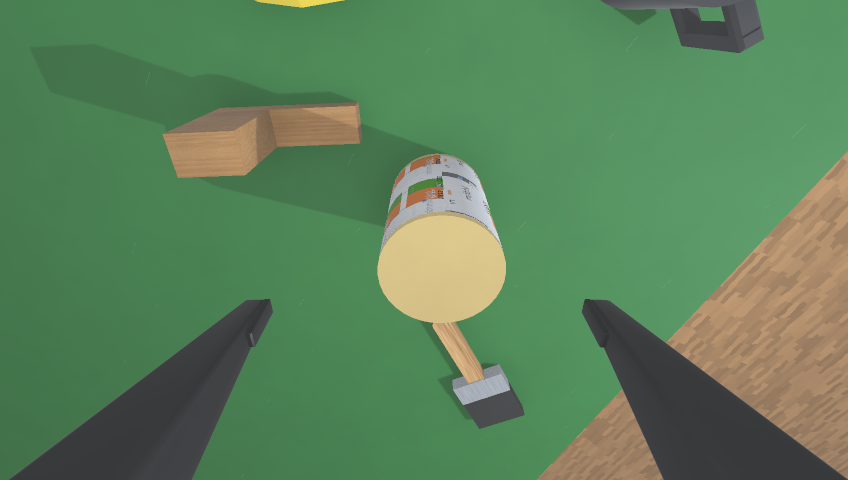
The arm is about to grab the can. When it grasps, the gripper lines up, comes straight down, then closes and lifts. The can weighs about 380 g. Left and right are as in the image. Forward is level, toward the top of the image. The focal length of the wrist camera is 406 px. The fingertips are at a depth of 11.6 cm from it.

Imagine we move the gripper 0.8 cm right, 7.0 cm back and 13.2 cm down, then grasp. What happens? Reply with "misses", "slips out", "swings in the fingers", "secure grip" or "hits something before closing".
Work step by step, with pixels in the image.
Open fingertips: (370, 264) and (506, 264)
Their height above the table: 8.0 cm
Way in: clear.
The fingers overlap it by 3.0 cm from their tips.
Width at the pads: 7.0 cm
Once gripped, the pads press on it about 15° from head-on.
Weight: about 380 g
Center of mass: (439, 229), 1.3 cm horizontally from the middle of where it's gripped
The pads can hold that.
Answer: secure grip

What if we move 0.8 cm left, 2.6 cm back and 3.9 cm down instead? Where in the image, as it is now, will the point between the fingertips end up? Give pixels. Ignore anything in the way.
(407, 295)

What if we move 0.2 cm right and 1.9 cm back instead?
(434, 353)

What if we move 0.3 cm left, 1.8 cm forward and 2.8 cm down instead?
(417, 207)

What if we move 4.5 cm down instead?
(426, 231)
